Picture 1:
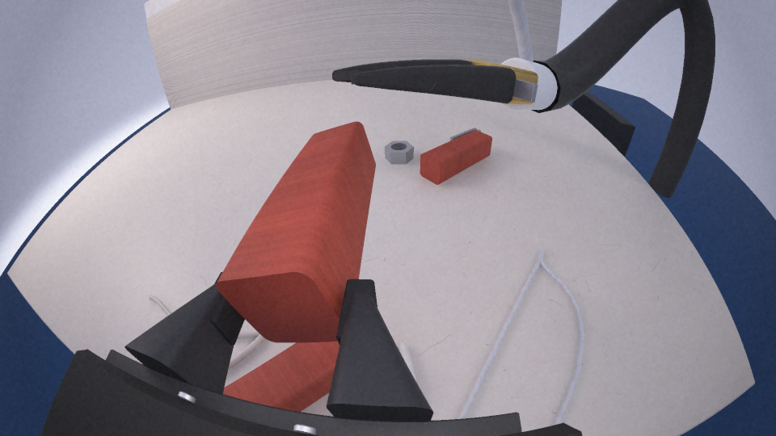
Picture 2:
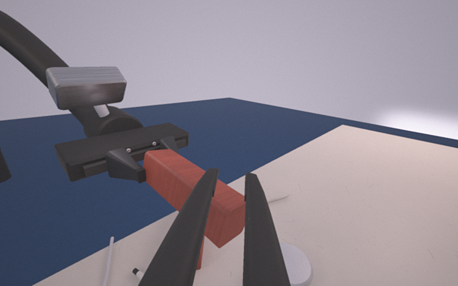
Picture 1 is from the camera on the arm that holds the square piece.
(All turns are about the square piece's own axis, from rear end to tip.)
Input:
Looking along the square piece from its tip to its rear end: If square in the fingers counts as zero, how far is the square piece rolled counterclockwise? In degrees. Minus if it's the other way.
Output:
-13
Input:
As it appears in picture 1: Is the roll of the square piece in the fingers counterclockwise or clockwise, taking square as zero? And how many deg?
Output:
counterclockwise, 13 deg
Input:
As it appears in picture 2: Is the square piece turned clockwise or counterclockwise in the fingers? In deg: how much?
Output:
clockwise, 13 deg
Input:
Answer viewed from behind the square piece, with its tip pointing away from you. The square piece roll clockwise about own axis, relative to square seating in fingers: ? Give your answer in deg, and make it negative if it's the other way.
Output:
-13
